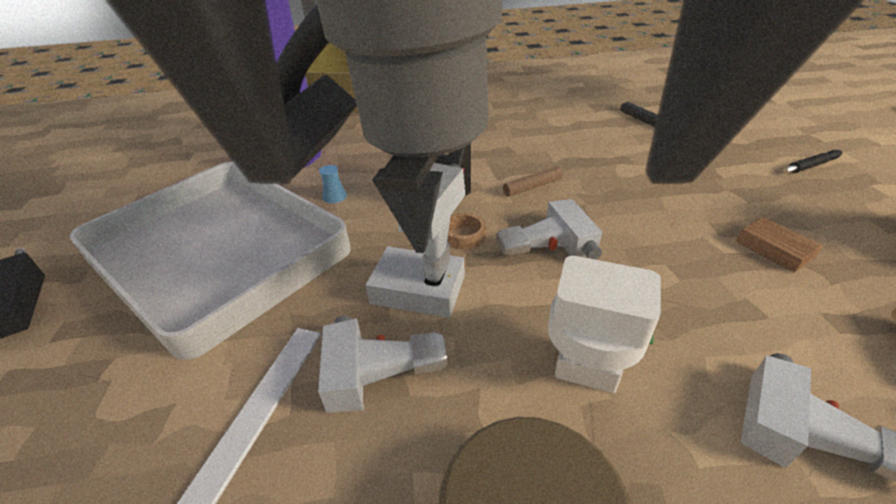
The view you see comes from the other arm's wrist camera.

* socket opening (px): (436, 274)
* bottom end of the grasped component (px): (437, 272)
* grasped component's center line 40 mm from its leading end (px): (433, 218)
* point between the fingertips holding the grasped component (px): (437, 218)
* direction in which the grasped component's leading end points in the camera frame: [0.04, 0.76, 0.65]
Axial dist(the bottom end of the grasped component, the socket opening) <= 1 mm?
yes
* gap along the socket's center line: 0 mm
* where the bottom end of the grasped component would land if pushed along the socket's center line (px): (437, 272)
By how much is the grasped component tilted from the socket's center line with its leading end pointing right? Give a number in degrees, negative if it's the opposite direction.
0
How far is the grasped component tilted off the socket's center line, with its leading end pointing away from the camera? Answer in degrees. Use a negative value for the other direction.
0
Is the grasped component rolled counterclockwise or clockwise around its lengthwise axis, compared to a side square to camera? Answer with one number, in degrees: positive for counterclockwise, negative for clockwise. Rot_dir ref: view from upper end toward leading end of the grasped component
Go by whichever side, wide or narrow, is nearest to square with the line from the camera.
-28
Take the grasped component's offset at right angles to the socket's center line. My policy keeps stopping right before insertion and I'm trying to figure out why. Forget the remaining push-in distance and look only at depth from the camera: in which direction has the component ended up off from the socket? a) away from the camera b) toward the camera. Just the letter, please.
a
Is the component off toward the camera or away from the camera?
away from the camera
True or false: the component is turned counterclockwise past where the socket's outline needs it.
False
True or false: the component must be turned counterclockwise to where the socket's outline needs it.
True
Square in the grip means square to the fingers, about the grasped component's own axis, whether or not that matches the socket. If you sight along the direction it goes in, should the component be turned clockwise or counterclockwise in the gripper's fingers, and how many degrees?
Counterclockwise, 9 degrees
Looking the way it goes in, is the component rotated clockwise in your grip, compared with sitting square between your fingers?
Yes
